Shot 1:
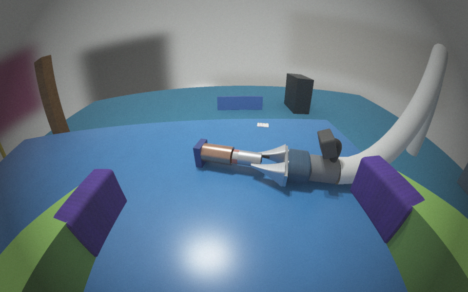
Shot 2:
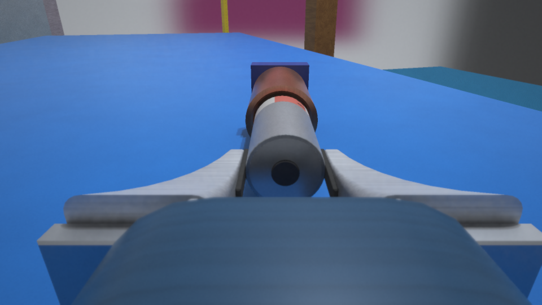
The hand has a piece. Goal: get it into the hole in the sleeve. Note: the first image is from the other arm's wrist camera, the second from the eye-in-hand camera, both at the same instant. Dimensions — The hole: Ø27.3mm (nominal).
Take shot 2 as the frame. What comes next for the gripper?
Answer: It's lined up and straight, so slide it straight in.
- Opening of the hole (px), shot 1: (232, 156)
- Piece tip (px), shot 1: (233, 156)
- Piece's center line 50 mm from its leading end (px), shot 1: (261, 160)
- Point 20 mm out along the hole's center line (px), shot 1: (243, 157)
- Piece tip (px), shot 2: (282, 123)
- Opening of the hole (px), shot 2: (281, 121)
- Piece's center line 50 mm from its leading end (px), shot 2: (285, 172)
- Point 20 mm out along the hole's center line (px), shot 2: (282, 136)
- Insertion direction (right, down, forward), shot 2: [0.00, -0.40, 0.92]
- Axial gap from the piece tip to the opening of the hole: 2.1 mm
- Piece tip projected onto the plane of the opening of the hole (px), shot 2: (281, 121)
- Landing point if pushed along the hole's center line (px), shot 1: (232, 156)
